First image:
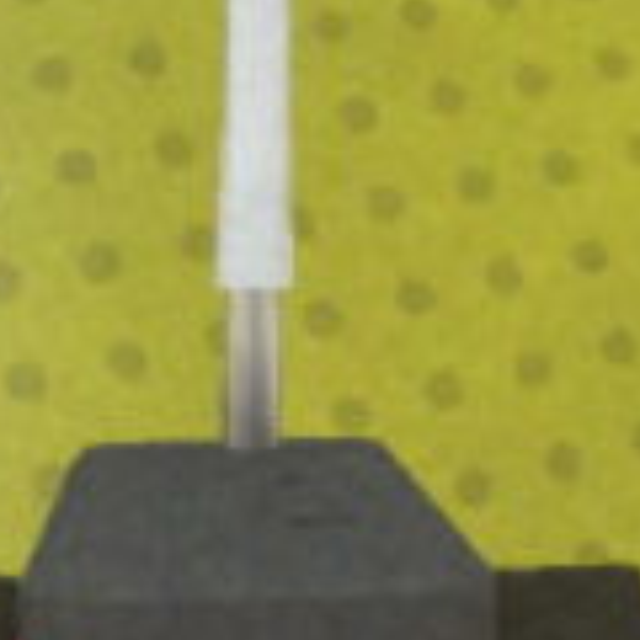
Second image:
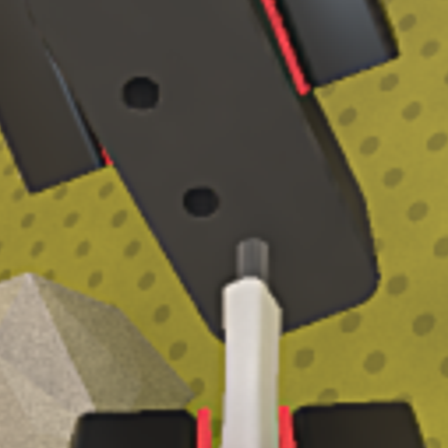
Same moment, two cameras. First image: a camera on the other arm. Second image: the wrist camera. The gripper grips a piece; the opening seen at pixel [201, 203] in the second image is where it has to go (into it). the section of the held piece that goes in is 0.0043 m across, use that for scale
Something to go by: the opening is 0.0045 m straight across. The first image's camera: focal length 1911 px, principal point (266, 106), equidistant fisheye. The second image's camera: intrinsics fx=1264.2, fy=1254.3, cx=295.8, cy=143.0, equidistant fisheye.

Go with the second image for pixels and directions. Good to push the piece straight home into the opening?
Not yet. Move the piece 6.7 mm left and 6.7 mm closer to the camera. Then push it straight in.
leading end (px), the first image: (251, 447)
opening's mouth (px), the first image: (303, 478)
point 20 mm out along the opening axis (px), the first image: (297, 186)
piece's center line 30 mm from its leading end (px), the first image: (257, 37)
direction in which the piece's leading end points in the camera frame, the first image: [-0.01, 1.00, -0.07]
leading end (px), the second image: (253, 251)
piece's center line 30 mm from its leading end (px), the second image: (251, 402)
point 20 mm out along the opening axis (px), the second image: (198, 290)
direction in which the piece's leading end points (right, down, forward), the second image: [-0.02, -0.49, 0.87]
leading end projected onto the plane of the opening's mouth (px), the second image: (252, 247)
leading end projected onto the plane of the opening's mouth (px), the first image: (251, 462)

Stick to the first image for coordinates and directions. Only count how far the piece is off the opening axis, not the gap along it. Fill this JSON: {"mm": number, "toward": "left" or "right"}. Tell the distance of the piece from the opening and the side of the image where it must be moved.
{"mm": 3.7, "toward": "right"}

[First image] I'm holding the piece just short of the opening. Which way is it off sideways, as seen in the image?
Left.
